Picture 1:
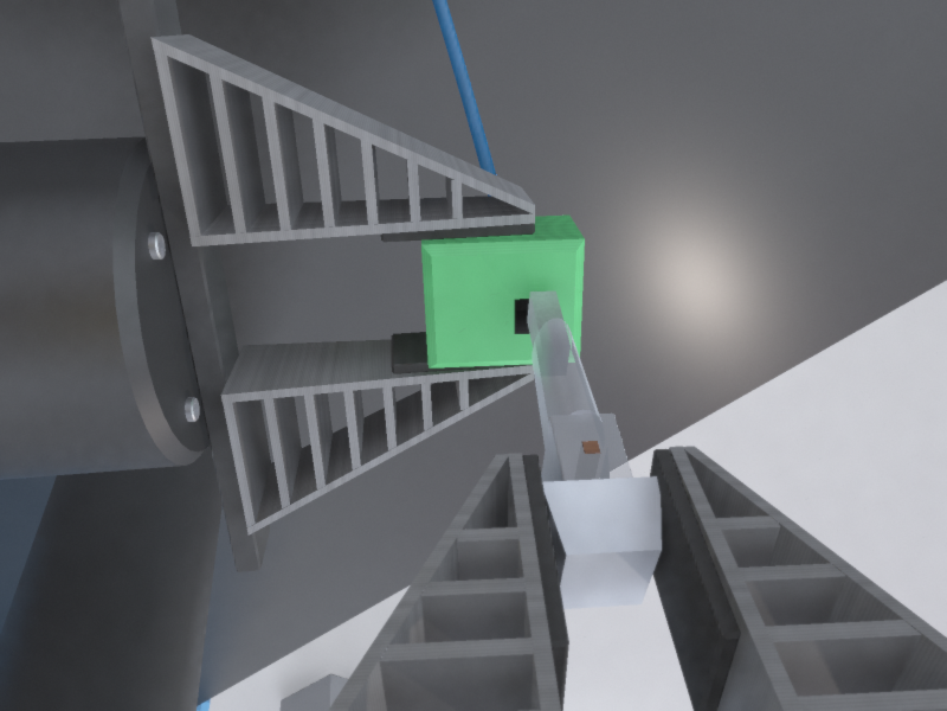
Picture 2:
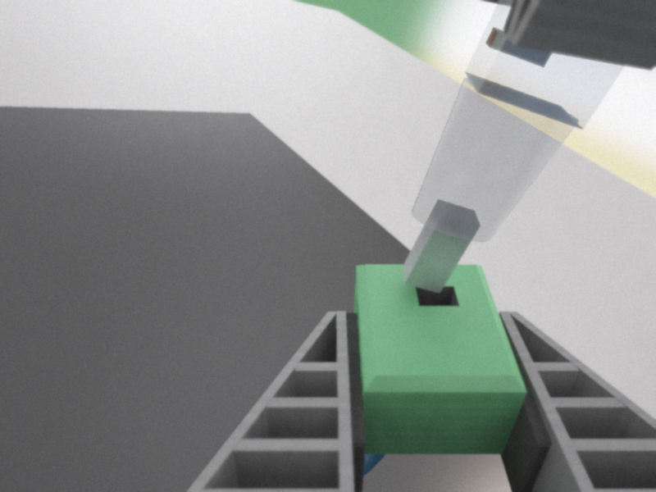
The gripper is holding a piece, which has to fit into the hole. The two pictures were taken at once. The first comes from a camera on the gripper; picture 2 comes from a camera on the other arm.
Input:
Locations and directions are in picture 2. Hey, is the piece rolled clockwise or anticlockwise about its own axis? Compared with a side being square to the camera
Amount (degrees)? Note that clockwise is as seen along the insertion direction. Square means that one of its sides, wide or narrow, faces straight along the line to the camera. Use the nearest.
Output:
Anticlockwise, 24°

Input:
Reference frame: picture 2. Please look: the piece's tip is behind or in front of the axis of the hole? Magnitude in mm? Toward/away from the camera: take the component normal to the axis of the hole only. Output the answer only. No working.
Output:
Behind, 1.5 mm

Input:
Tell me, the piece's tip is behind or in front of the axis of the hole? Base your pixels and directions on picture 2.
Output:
Behind

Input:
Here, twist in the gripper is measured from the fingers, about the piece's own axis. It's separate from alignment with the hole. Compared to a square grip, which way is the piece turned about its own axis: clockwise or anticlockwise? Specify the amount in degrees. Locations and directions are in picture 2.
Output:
Clockwise, 2°

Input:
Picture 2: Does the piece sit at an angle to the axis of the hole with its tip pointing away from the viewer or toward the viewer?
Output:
Toward

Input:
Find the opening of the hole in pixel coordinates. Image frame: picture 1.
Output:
[528, 316]

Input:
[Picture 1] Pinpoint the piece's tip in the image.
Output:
[541, 305]

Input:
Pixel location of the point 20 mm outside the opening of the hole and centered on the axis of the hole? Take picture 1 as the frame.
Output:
[539, 357]

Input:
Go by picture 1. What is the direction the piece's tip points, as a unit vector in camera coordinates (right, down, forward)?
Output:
[-0.08, -0.68, 0.72]

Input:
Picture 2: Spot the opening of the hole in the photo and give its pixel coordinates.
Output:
[436, 295]

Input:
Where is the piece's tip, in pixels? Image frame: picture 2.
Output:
[420, 280]

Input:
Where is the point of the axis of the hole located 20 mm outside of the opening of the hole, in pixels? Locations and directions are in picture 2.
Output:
[452, 210]

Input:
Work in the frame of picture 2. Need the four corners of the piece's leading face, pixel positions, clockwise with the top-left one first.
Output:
[402, 267], [435, 276], [439, 293], [404, 284]

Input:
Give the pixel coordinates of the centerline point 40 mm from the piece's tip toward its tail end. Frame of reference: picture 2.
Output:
[530, 85]

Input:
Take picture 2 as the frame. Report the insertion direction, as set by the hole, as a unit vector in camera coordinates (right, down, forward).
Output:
[0.00, 0.78, 0.63]

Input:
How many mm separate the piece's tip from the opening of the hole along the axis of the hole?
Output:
1.9 mm

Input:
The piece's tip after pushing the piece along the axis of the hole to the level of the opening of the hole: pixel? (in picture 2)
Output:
[419, 287]

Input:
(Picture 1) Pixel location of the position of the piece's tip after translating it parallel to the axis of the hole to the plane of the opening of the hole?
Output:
[540, 301]
